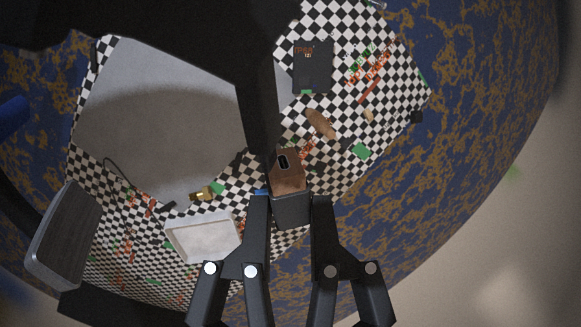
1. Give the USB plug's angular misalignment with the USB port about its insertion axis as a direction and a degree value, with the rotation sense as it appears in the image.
clockwise 28 deg
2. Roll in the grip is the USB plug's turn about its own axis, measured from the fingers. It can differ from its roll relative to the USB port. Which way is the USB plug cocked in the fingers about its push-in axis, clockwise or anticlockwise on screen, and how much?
clockwise, 28°
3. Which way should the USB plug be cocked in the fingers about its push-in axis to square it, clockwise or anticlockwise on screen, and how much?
anticlockwise, 28°
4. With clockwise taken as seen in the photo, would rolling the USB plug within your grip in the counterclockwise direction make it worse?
No
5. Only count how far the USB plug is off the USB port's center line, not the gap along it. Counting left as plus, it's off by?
4 mm
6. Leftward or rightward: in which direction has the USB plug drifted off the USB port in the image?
Leftward
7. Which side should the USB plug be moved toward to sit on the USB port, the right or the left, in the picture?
right
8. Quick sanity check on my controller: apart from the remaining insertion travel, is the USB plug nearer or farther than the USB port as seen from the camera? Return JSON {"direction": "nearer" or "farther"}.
{"direction": "nearer"}
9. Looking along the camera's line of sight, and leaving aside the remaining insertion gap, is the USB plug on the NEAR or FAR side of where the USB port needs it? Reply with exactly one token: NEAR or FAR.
NEAR
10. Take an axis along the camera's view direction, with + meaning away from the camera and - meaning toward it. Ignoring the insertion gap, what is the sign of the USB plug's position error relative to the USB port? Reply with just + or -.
-
